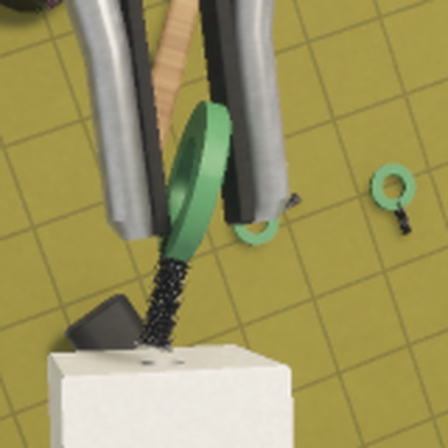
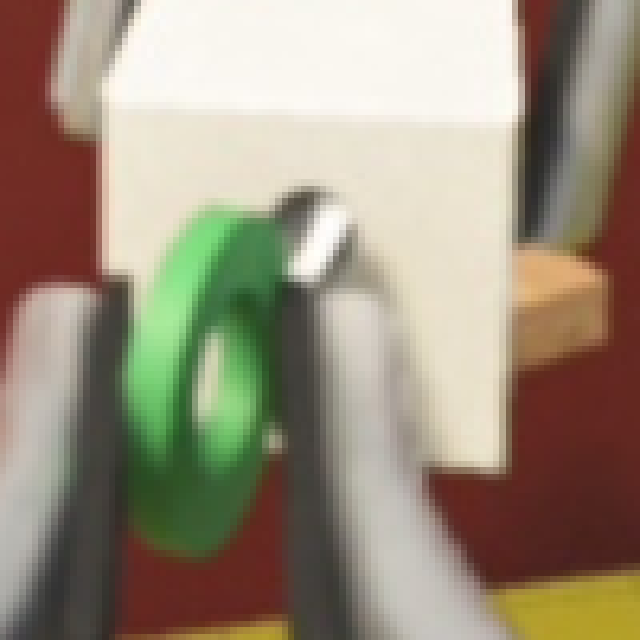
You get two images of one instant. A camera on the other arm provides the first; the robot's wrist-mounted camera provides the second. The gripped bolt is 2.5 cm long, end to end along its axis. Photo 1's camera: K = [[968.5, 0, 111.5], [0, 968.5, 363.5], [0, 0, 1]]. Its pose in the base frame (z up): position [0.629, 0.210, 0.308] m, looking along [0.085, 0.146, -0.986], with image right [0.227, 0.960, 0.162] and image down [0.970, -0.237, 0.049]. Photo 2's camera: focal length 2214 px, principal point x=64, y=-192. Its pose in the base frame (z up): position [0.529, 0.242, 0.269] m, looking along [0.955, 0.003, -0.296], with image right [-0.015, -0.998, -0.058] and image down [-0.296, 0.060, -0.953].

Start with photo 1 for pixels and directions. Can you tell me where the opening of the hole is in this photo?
x=161, y=362

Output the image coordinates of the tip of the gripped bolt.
x=153, y=348

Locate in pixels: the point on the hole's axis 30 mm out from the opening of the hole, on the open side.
x=153, y=62

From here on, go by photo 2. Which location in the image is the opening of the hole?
x=310, y=226

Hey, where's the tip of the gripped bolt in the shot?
x=325, y=230

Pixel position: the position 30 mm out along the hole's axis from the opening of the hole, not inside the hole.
x=262, y=524

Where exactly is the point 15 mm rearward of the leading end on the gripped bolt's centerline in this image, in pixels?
x=224, y=355

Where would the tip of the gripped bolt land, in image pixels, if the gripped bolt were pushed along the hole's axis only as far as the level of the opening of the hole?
x=327, y=218

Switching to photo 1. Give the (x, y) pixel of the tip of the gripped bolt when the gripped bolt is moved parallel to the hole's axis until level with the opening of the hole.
x=154, y=364

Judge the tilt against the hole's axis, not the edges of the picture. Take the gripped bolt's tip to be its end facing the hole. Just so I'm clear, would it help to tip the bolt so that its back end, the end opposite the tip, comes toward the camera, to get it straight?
Yes

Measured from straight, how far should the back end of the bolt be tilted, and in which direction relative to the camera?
4°, toward the camera

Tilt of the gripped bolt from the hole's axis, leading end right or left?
left

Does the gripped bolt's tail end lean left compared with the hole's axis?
no

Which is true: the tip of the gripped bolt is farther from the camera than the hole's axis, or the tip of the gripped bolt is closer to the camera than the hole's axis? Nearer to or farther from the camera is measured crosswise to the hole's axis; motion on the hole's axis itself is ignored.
closer

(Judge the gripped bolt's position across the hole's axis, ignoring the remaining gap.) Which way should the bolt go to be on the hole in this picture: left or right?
right

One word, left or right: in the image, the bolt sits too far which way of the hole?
left
